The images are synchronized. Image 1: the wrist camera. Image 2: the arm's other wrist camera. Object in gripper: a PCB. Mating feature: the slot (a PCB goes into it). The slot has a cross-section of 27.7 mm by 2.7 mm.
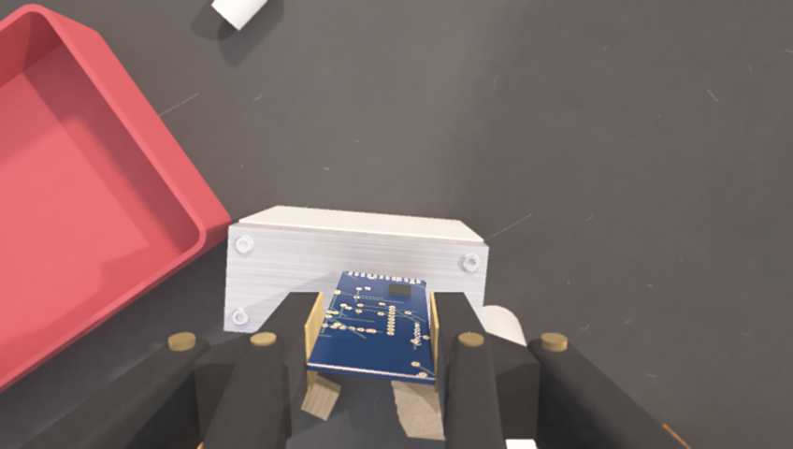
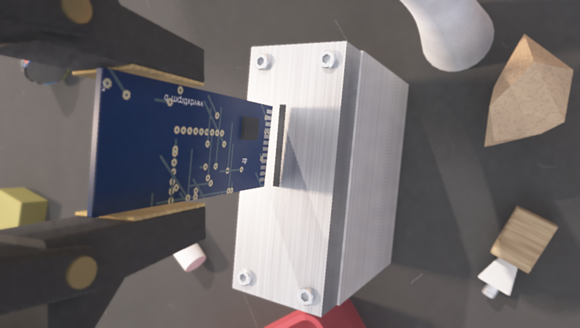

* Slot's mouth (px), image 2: (279, 145)

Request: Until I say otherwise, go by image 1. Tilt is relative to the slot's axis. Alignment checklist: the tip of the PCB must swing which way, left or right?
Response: left

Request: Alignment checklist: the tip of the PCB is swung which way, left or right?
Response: right
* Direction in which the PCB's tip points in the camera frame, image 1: [0.02, -0.21, 0.98]

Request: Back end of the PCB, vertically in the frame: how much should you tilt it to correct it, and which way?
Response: 5.6°, up

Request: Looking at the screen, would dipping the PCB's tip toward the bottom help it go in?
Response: Yes

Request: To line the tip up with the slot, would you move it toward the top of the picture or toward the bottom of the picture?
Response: Down

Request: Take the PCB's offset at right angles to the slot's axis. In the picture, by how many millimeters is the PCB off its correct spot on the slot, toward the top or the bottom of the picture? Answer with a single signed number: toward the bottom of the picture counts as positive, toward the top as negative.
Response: -2.5 mm
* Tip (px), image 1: (383, 277)
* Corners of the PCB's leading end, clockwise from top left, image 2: (268, 105), (273, 106), (264, 186), (260, 186)
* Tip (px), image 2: (266, 146)
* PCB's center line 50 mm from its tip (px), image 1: (375, 343)
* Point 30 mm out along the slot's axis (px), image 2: (220, 141)
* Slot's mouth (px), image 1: (384, 282)
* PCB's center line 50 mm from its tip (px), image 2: (156, 144)

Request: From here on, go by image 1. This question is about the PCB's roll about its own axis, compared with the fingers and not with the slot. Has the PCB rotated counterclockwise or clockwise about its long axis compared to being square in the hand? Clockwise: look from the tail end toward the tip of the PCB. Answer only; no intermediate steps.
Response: Clockwise
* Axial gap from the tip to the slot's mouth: 3.9 mm
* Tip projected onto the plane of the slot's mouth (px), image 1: (383, 275)

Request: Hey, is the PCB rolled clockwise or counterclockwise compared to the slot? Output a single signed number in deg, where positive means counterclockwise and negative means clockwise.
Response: -2.2

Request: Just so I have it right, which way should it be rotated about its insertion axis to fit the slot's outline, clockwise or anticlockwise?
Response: Anticlockwise
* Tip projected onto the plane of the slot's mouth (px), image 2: (273, 147)
